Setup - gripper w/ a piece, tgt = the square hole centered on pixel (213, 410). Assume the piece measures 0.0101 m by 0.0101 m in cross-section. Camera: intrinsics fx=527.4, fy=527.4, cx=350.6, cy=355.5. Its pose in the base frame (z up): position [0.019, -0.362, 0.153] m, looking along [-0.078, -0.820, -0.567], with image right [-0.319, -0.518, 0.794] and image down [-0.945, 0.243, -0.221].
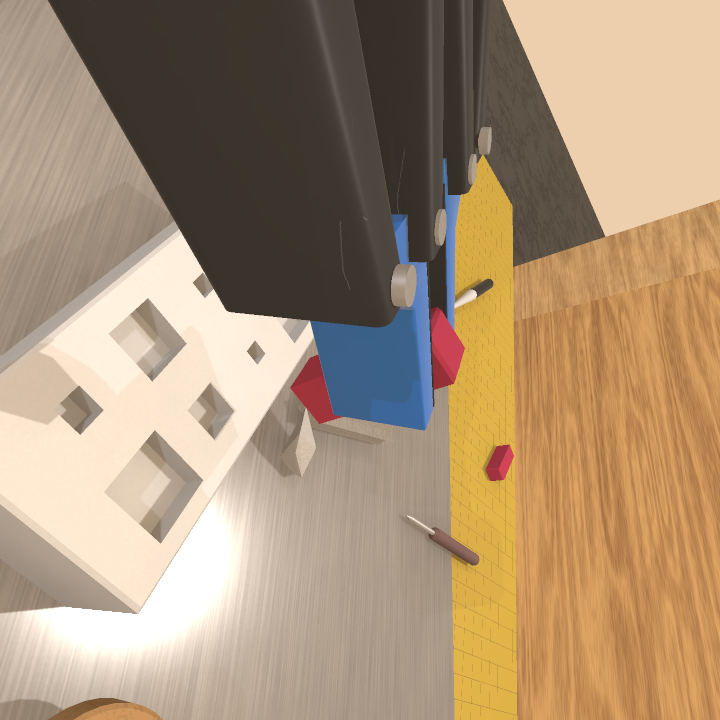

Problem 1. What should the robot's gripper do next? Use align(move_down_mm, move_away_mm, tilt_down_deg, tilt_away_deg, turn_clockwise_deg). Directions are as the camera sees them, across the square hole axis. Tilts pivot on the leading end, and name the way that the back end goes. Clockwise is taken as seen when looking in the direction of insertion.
align(-1.2, 12.6, 4, 1, -2)

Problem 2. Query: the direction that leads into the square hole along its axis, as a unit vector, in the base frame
[0.00, 0.00, -1.00]

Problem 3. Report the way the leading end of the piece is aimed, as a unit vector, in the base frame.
[-0.08, -0.01, -1.00]

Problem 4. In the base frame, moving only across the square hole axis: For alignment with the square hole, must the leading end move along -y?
Yes

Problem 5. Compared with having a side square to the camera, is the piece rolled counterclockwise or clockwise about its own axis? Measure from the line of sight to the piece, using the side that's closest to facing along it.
Counterclockwise
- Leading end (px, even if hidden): [312, 391]
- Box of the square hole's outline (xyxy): [189, 382, 235, 439]
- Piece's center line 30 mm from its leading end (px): [434, 348]
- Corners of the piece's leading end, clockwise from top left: [308, 362], [331, 393], [316, 420], [290, 389]
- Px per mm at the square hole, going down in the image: 3.6
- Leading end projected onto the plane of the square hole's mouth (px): [176, 424]
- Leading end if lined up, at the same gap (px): [345, 377]
